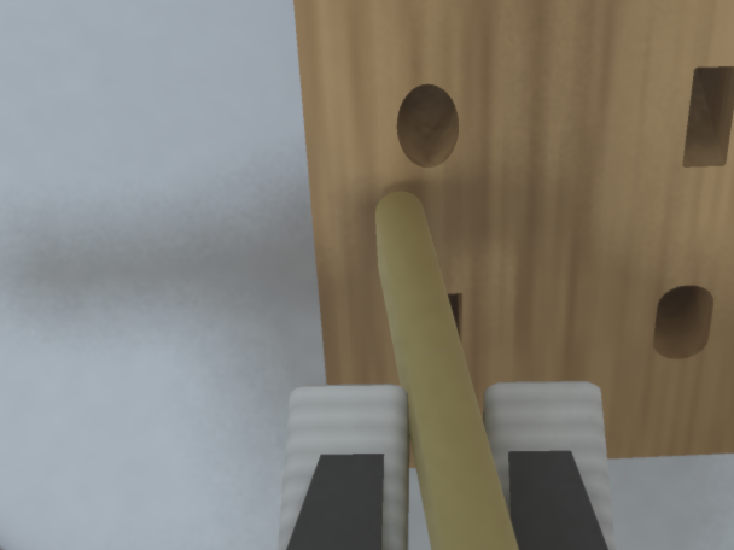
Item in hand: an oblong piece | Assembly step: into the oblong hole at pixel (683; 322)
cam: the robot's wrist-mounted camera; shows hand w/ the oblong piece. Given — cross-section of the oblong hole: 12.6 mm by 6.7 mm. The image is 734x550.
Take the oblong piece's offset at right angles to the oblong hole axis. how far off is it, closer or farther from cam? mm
closer, 23 mm

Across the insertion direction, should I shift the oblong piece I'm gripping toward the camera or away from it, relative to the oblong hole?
I should shift it away from the camera.

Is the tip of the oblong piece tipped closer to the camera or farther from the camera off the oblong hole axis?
Farther

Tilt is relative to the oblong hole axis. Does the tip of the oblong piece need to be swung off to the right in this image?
Yes.

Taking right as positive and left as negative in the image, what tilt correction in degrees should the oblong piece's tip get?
7°

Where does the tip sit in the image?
[400, 238]

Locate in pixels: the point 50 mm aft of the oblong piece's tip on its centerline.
[461, 503]

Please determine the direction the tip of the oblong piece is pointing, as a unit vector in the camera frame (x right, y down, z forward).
[-0.15, -0.34, 0.93]

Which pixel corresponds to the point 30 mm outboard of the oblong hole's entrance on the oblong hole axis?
[731, 532]

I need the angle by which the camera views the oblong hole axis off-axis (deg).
47°

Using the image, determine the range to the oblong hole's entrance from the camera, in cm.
17.9 cm

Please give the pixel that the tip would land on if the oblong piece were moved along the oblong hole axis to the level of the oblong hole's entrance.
[400, 212]

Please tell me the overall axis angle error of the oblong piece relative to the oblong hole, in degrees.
19°
